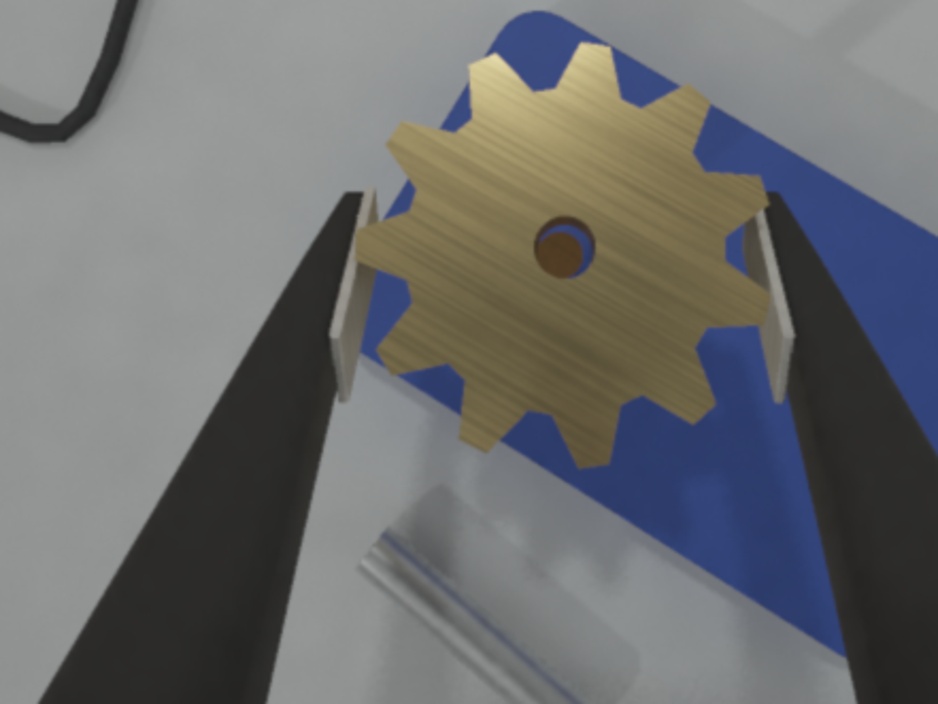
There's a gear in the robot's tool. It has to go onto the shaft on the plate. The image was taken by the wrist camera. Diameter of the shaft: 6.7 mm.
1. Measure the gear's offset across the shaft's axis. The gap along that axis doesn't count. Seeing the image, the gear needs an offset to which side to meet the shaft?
The left
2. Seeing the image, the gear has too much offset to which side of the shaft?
The right
